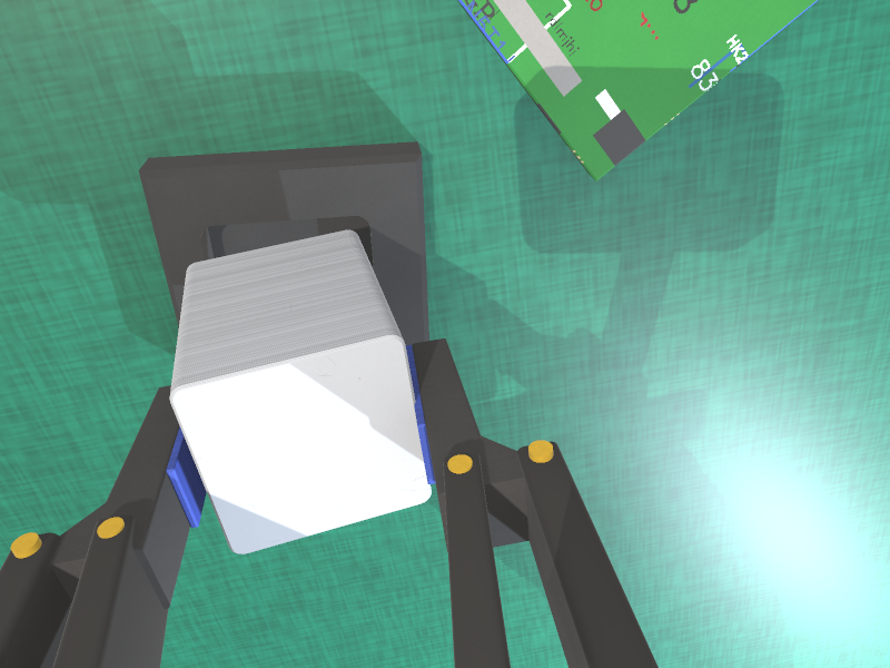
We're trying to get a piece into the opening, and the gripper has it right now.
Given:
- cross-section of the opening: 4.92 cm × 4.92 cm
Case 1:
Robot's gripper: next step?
Swing the piece's rear end 7 deg left and 3 deg away from the camera, pivoting on its leading end. Roll it 6 deg clockwise, as seen from its rear end. Move the piece 1.3 mm away from the camera. Then push it straight in.
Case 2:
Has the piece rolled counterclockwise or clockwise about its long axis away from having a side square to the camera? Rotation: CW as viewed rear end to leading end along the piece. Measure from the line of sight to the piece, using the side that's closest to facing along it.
counterclockwise
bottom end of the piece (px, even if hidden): (292, 319)
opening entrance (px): (295, 295)
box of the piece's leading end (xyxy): [186, 229, 382, 403]
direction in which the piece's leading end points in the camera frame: [-0.26, -0.47, 0.84]
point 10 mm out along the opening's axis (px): (293, 311)
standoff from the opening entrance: 17.5 mm
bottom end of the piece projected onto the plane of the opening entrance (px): (295, 291)
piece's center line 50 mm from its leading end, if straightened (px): (279, 428)
